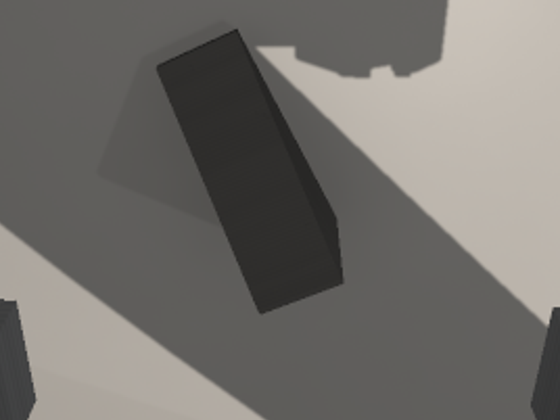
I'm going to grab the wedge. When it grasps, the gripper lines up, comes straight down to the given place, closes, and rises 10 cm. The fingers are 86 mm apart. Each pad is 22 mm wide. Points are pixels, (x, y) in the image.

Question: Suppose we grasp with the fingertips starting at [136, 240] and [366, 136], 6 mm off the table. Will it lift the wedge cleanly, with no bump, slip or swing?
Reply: Yes.
